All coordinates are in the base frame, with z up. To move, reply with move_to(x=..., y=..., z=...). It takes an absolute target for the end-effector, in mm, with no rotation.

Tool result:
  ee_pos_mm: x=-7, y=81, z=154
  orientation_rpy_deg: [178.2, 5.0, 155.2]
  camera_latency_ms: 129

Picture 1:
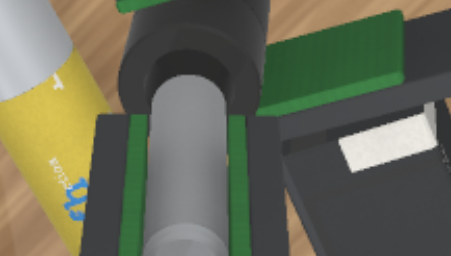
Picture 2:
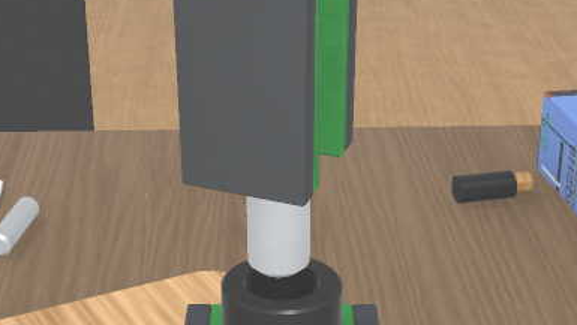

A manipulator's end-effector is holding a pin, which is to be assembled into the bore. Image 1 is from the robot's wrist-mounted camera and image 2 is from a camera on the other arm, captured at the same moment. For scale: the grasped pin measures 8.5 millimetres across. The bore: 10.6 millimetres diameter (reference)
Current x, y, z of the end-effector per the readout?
x=-7, y=81, z=154
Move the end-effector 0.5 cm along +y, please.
move_to(x=-7, y=86, z=154)
